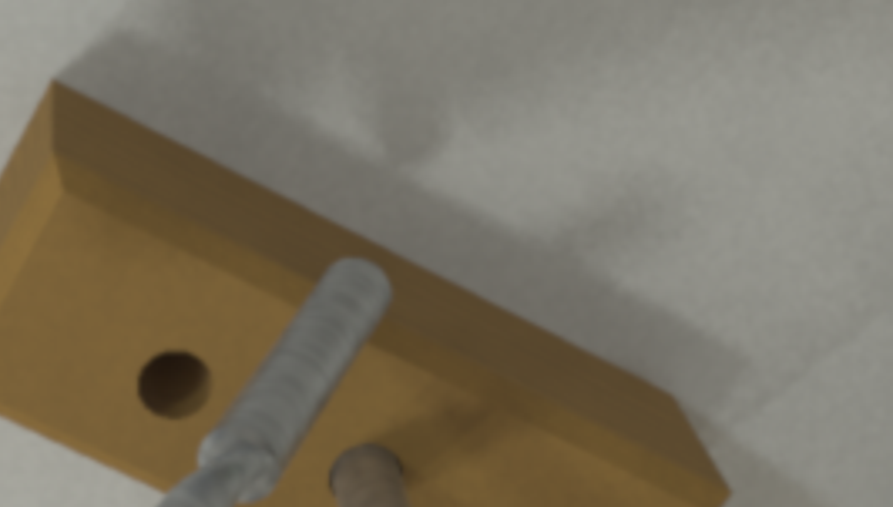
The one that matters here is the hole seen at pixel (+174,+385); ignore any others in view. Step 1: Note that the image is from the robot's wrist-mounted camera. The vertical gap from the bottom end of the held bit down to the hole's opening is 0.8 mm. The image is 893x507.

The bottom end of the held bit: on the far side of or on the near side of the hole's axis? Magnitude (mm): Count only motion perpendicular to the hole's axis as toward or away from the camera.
4 mm to the near side

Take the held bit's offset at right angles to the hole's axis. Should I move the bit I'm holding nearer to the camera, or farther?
I should move it farther.

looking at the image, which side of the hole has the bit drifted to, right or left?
right

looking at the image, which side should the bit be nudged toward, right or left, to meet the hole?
left

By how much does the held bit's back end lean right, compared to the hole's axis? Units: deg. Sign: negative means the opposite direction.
-21
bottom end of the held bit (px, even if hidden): (357, 289)
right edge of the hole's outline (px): (212, 376)
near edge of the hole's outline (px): (166, 351)
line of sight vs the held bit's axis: 26°
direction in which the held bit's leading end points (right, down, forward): [0.36, -0.44, 0.82]
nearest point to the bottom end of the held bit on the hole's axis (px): (175, 390)
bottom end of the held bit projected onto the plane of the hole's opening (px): (356, 284)
